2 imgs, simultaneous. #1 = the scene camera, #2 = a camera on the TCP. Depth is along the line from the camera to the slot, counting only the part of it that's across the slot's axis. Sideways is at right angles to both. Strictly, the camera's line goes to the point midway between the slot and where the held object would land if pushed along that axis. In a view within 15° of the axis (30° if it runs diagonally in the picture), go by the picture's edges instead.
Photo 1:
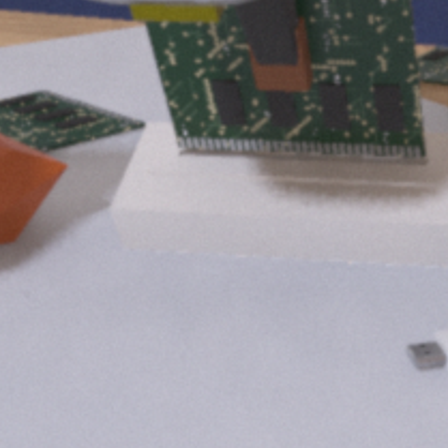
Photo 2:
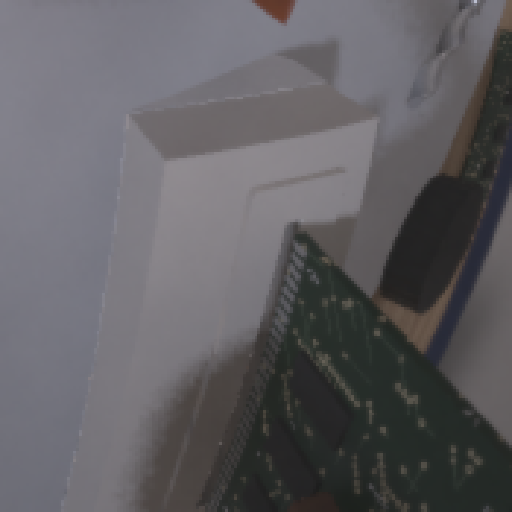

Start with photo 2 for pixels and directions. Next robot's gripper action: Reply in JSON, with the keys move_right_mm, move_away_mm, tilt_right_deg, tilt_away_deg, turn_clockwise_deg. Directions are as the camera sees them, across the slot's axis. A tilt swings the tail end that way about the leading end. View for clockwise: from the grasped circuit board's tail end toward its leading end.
{"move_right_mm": 0.0, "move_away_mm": 0.0, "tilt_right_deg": 0, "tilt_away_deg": 0, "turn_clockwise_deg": 0}
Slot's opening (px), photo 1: (301, 156)
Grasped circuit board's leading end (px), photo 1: (300, 151)
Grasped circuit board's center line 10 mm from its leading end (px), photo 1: (295, 123)
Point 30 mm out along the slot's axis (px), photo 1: (285, 68)
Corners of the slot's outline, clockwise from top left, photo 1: (183, 148), (426, 158), (425, 164), (180, 154)
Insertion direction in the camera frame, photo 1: [0.10, 0.72, 0.68]
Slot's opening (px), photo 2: (246, 391)
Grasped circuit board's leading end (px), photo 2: (251, 398)
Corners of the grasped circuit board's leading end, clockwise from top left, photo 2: (293, 240), (302, 238), (211, 508), (203, 510)
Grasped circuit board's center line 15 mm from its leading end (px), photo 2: (288, 460)
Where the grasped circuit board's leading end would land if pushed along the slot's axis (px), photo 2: (246, 390)
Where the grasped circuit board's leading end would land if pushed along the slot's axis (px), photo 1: (301, 156)
